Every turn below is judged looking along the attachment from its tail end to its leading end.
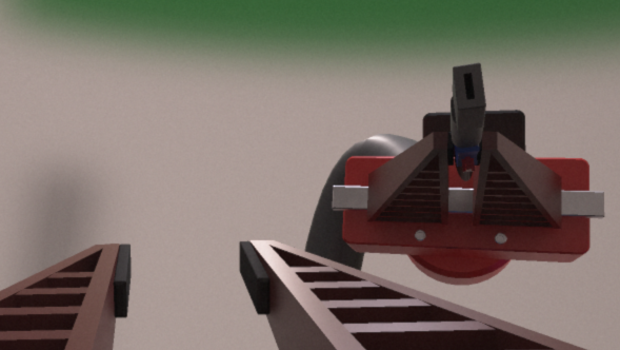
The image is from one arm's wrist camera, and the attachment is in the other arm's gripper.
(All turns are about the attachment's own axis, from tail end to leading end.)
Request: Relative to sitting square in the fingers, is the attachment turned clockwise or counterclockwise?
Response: clockwise
